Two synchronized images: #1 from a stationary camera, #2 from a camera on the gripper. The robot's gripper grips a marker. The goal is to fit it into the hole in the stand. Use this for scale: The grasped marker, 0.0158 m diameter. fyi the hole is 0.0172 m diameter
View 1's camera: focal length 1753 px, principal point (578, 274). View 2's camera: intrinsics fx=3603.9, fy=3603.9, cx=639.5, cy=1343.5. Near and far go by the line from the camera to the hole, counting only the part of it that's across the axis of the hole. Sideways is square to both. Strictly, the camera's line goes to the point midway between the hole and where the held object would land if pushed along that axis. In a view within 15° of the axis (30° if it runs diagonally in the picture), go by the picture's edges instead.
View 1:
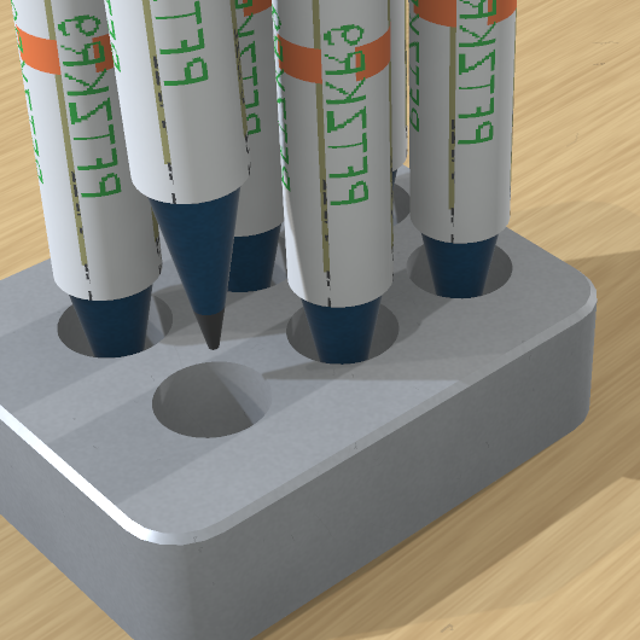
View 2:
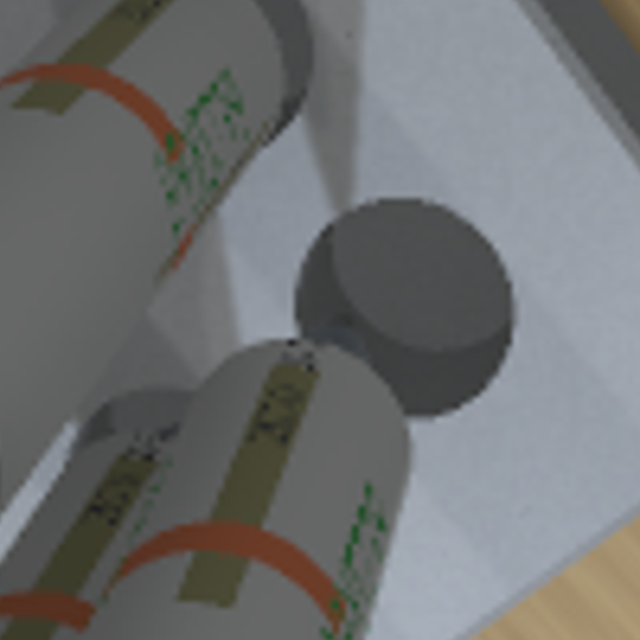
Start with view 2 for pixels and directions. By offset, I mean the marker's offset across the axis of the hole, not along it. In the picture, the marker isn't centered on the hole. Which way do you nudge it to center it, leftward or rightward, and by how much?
Rightward, 4 mm
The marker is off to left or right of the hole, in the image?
Left
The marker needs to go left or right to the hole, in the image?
Right
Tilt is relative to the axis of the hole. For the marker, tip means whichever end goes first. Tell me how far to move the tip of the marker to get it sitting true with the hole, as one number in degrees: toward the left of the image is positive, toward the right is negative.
-2.1°
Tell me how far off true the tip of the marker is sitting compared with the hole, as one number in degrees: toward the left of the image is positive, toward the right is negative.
2.1°
